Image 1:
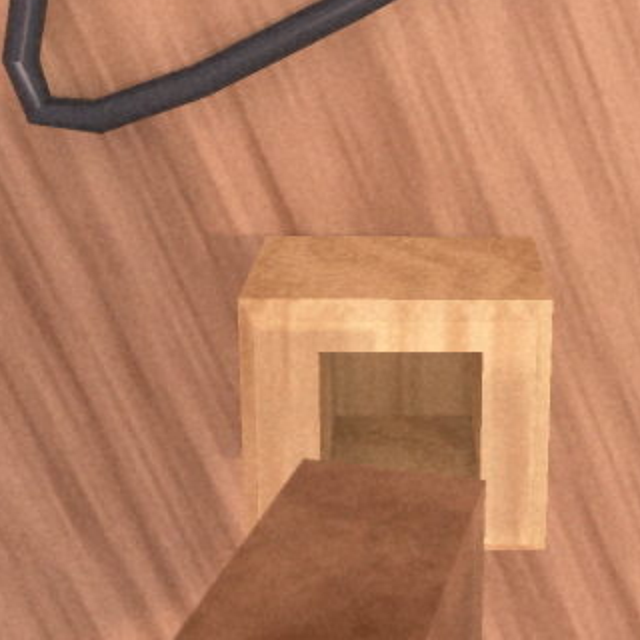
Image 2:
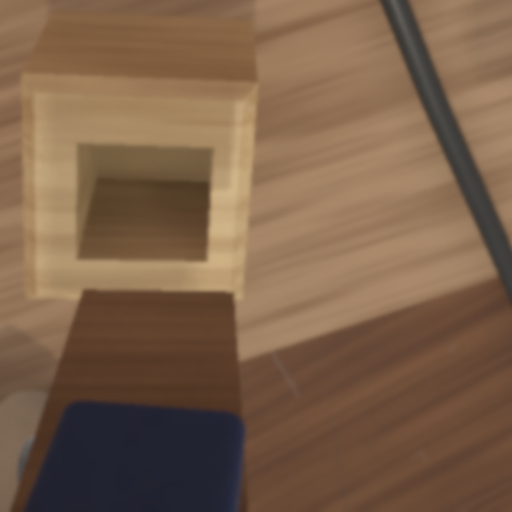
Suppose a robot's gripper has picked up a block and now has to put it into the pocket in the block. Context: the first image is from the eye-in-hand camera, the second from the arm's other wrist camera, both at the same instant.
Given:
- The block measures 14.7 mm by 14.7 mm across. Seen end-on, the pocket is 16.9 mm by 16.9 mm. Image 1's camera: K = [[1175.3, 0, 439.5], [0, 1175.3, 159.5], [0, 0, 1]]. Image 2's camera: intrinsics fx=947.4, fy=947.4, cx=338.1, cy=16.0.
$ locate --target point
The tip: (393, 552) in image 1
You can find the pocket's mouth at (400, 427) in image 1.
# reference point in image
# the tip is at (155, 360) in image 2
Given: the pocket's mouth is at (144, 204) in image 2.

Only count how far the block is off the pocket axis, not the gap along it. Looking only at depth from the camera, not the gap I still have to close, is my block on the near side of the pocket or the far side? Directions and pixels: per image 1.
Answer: It's on the near side.
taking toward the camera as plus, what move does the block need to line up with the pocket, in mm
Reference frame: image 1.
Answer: -3 mm
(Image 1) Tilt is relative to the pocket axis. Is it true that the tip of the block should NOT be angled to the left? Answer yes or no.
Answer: no
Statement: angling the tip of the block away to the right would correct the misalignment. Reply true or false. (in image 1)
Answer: false
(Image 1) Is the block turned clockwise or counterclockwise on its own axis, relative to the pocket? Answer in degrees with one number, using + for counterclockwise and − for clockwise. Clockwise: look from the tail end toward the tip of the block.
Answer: 0
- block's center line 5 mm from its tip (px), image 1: (376, 587)
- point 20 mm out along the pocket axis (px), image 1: (396, 528)
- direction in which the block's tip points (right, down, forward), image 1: [0.22, -0.21, 0.95]
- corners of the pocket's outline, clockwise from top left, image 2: (76, 143), (214, 147), (207, 261), (76, 259)
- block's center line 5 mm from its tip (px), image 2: (152, 385)
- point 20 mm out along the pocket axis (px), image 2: (129, 301)
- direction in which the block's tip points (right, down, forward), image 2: [-0.13, -0.11, 0.98]
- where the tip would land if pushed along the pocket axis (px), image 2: (170, 205)
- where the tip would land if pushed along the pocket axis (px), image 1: (400, 397)
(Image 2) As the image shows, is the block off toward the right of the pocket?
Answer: Yes
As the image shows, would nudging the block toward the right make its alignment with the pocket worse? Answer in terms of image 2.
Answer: Yes
